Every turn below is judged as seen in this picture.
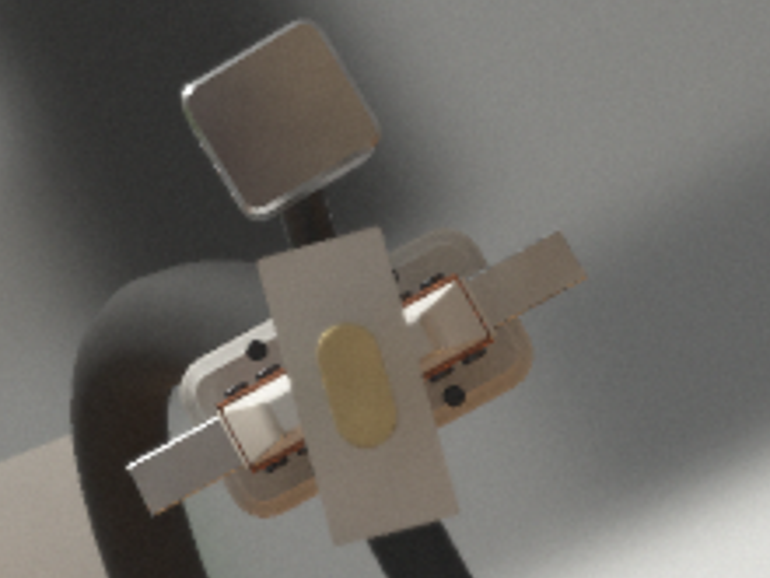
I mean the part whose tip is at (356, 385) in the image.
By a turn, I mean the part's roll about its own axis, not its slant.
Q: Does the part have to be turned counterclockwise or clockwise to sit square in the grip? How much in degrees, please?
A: Counterclockwise, 14 degrees
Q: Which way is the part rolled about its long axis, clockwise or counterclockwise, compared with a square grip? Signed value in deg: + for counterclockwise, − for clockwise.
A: -14
